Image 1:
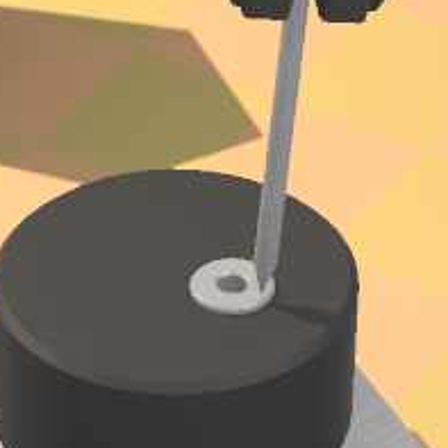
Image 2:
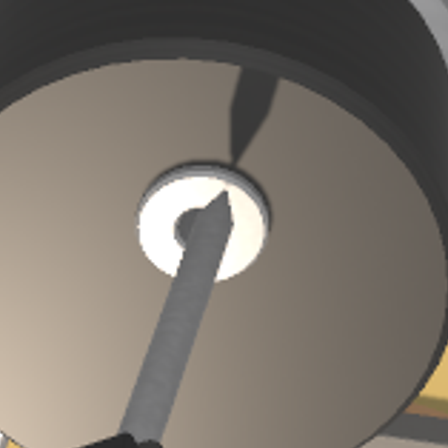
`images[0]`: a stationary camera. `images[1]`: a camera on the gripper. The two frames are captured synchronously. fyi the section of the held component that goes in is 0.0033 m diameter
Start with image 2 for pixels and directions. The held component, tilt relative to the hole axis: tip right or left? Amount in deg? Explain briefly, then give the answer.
Tip at (225, 192)
30 mm back along its center line: (154, 392)
If it were straight, that would be at (198, 412)
The difference has a component of 46.1 px left
At about 12.84 px/mm, that's 46.1 / 12.84 = 3.6 mm
Its tail end leans asin(3.6 / 30) = 7° that way, so its tip points right
Answer: right, 7°
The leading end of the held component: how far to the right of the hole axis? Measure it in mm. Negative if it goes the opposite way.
1.7
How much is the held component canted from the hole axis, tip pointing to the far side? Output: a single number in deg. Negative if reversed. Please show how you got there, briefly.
If it were straight, the held component would be seen about 34° from end-on
It's seen about 32° from end-on
Its tail end leans 34 - 32 = 2° to the near side, so its tip points to the far side
Answer: 2
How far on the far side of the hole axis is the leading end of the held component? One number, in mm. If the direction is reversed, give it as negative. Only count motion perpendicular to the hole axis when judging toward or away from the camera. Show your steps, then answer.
Image 2: tip at (225, 192), hole at (201, 230)
Image 1: tip at (261, 291), hole at (232, 282)
Let g be the gap along the axis, d the offset away from image 2's camera, and s the offset to the right in image 2
s ≈ 1.7 mm
In image 2 it looks -3.5 mm out along the axis: 0.58 g + 0.82 d - 0.01 s = -3.5
In image 1 it looks 4.1 mm across the axis (right is positive): -0.97 d - 0.24 s = 4.1
Solving: g = 0.6 mm, d = -4.6 mm
Answer: -4.6
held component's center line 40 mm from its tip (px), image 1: (291, 49)
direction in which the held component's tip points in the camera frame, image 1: [-0.16, 0.88, 0.45]
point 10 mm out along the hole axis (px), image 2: (192, 298)
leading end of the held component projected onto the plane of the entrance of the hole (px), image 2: (225, 188)
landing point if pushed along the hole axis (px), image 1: (261, 294)
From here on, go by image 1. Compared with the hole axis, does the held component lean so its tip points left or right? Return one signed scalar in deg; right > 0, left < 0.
-4
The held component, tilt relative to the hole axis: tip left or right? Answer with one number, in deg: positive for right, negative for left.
-4
